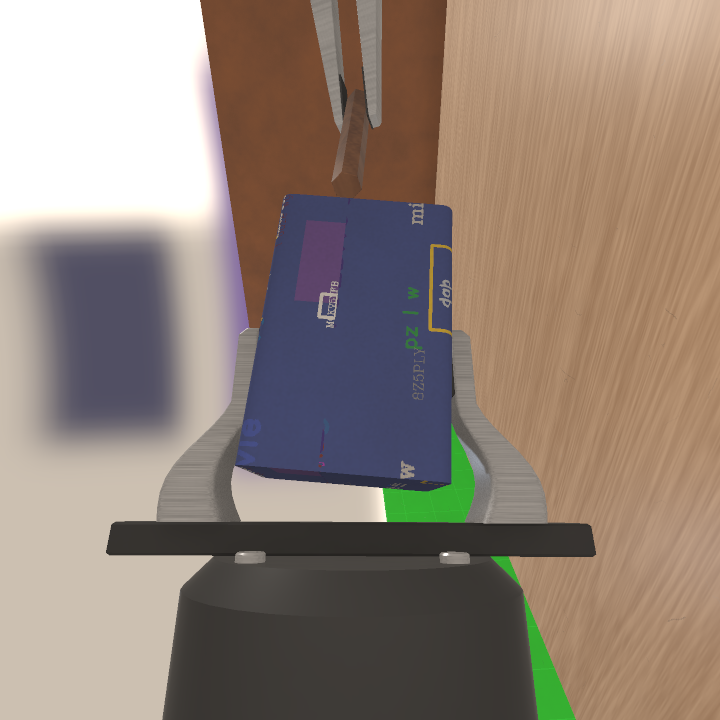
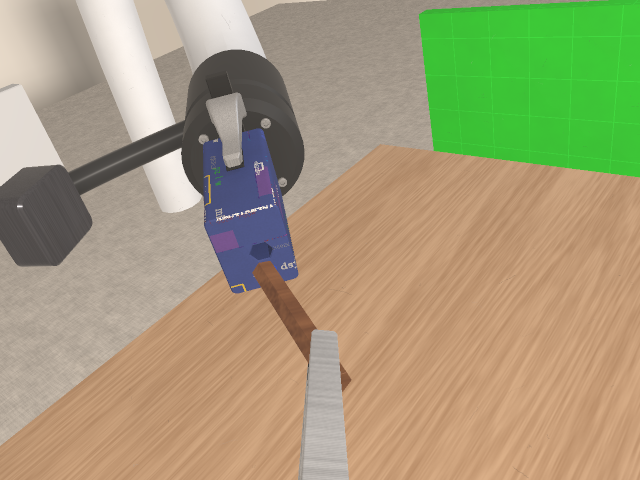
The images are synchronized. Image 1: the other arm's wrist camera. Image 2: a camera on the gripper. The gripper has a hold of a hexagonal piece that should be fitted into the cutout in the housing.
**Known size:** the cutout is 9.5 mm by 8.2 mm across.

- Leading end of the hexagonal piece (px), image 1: (346,186)
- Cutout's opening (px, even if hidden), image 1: (369,243)
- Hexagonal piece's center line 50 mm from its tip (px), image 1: (357,111)
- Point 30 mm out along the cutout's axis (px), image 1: (376,159)
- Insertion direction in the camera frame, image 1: [-0.08, 0.93, -0.35]
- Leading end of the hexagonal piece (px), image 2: (263,270)
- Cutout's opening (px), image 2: (261,252)
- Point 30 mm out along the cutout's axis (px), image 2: (269,305)
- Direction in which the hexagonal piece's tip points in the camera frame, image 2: [-0.44, -0.51, 0.74]
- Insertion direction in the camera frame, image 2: [-0.17, -0.62, 0.77]
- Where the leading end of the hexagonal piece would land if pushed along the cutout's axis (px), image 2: (258,236)
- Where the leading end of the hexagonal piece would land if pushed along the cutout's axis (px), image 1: (339,244)
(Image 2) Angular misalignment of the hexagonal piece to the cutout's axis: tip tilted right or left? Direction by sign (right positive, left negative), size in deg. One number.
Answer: -16
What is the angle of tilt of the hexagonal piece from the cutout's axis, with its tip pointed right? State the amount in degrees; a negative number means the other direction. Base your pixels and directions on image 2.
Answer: -16
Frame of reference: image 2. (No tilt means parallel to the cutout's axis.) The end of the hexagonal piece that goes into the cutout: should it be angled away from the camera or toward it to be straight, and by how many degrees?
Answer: Toward the camera, 3°
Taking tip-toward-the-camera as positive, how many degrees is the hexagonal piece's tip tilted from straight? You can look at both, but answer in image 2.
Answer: -3 degrees
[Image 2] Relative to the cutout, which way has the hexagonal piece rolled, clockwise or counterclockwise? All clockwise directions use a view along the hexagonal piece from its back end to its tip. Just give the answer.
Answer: Clockwise
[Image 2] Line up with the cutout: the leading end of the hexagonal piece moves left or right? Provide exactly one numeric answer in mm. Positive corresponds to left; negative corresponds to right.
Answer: -0.1
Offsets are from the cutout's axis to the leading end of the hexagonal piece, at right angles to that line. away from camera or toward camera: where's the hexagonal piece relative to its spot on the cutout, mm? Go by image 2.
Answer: toward camera, 8.0 mm
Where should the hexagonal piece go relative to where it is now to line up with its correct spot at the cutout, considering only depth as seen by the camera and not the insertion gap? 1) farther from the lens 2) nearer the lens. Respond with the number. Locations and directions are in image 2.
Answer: 1
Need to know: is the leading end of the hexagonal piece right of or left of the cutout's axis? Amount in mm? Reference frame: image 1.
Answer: Left, 7.9 mm
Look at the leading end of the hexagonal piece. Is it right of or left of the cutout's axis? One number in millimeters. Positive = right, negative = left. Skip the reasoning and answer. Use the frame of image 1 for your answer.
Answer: -7.9
